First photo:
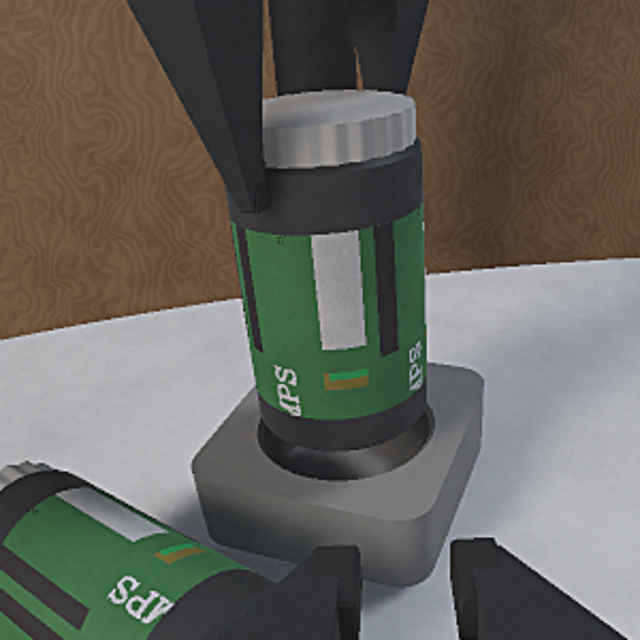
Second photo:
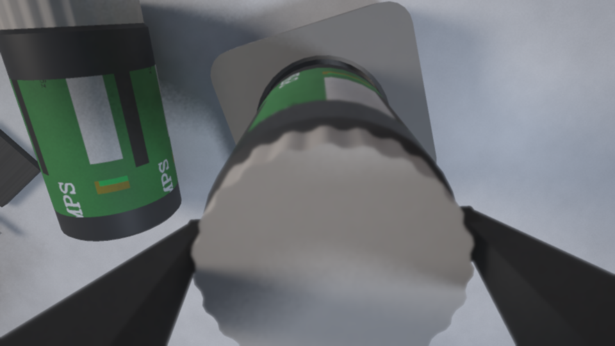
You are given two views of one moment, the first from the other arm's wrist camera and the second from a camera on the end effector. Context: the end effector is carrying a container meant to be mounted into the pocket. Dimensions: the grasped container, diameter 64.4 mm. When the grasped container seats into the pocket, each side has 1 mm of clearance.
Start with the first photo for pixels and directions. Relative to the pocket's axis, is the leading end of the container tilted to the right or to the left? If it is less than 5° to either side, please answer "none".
none
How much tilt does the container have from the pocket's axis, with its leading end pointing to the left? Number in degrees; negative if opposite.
0
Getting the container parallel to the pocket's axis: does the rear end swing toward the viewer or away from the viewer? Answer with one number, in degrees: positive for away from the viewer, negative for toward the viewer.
0
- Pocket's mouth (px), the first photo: [345, 423]
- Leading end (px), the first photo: [343, 403]
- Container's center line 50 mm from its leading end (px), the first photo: [333, 286]
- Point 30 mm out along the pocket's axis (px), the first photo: [340, 357]
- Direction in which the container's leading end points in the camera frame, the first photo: [0.06, 0.78, 0.63]
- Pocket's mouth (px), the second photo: [323, 125]
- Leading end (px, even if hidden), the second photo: [323, 130]
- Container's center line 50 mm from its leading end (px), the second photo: [325, 167]
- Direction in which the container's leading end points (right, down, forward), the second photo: [0.02, -0.38, 0.92]
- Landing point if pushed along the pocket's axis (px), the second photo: [323, 125]
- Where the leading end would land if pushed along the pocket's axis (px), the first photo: [345, 423]
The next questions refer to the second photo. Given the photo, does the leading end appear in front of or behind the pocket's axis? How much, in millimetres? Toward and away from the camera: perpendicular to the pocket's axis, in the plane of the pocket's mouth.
0 mm
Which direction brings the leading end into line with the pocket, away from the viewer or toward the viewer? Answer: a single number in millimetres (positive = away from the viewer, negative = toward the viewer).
0
